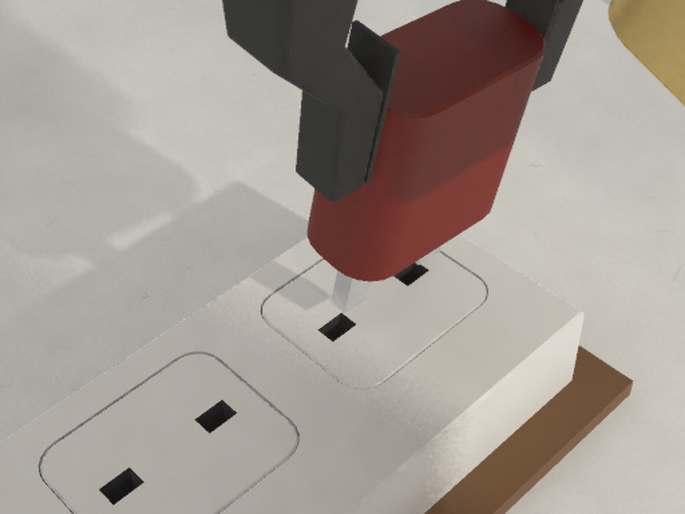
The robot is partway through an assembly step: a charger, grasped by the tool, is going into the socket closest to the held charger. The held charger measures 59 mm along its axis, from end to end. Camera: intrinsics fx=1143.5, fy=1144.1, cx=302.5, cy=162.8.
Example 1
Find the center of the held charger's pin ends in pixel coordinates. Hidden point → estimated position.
(385, 277)

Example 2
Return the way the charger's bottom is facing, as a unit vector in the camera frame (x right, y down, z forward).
[-0.13, 0.73, 0.67]

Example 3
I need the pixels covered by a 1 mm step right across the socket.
4.8

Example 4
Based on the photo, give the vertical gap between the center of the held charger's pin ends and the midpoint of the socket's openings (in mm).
3.8

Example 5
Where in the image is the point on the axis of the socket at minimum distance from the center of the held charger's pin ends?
(375, 286)

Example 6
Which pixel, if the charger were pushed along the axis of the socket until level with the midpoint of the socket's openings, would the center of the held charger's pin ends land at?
(385, 290)

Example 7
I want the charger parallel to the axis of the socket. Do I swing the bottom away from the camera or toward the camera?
toward

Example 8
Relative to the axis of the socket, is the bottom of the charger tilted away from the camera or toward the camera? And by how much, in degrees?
2 degrees away

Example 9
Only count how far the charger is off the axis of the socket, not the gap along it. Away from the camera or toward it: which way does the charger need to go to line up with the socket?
toward

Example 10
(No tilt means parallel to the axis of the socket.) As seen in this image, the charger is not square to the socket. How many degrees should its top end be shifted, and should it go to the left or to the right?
9 degrees, to the left

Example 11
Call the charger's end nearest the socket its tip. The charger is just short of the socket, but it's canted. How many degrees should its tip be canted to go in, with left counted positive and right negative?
-9°

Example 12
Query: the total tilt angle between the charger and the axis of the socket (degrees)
9
